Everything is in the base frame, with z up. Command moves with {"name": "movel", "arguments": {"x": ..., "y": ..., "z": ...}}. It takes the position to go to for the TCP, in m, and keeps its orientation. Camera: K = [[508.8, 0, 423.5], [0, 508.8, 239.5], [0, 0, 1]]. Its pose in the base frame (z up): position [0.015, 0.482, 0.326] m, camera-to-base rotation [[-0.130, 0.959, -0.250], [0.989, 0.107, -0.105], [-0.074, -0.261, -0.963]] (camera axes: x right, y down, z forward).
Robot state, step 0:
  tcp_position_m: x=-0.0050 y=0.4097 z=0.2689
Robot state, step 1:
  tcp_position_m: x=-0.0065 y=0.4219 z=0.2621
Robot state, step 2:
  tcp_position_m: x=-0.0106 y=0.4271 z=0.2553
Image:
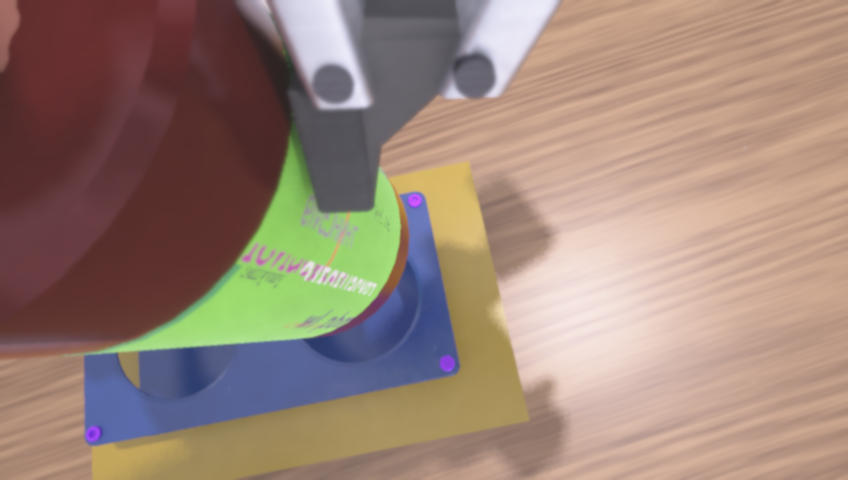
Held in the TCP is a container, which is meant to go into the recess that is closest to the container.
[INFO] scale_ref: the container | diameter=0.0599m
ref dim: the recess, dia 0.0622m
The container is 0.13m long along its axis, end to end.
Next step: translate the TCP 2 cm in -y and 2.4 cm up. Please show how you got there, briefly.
Now at x=-0.0106 y=0.4271 z=0.2553
Move by x=0.0000 y=-0.0200 z=0.0240
x: -0.0106 + 0.0000 = -0.0106
y: 0.4271 - 0.0200 = 0.4071
z: 0.2553 + 0.0240 = 0.2793
Final answer: {"name": "movel", "arguments": {"x": -0.0106, "y": 0.4071, "z": 0.2793}}
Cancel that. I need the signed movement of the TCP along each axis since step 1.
x=-0.0041 y=0.0052 z=-0.0068
